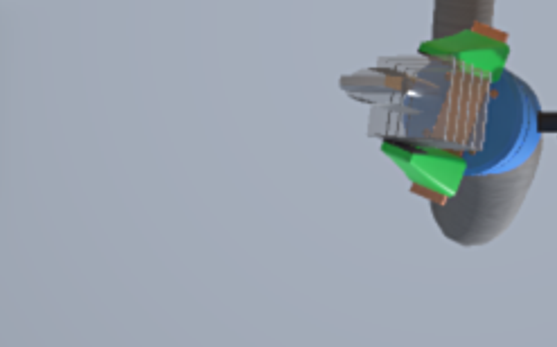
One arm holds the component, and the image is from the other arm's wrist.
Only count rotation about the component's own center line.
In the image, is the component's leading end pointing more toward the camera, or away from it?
Toward
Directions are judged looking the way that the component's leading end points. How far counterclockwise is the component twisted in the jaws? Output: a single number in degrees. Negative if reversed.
-17
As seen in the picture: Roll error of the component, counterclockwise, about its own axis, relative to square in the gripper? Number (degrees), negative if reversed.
17
